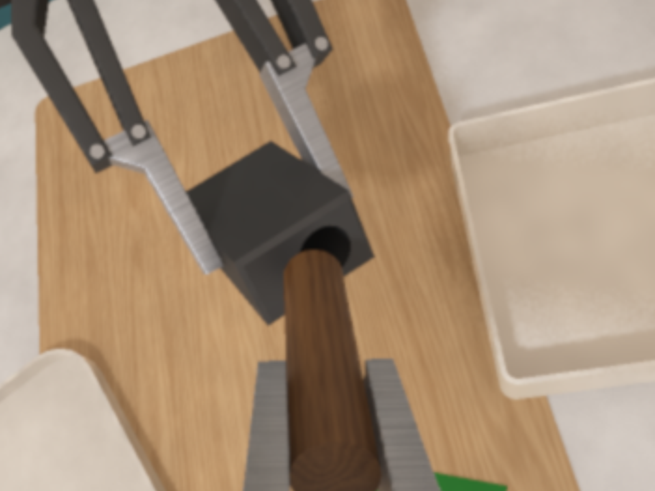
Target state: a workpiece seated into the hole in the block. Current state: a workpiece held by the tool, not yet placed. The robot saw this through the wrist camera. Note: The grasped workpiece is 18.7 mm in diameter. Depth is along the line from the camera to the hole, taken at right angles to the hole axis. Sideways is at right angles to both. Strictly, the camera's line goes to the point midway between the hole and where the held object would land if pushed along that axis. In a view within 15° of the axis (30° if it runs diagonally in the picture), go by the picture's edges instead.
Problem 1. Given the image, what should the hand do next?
Swing the workpiece's back end 17.5° up in the image and 16.3° away from the camera, pivoting on its tip. Shift the workpiece 8.4 mm up in the image and 3.2 mm away from the camera. Then push it straight in.
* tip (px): (313, 276)
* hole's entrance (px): (325, 252)
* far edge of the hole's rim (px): (342, 267)
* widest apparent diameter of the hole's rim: 58 px
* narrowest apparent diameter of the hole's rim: 46 px
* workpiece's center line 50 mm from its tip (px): (323, 371)
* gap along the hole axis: 7.7 mm
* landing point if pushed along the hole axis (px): (302, 266)
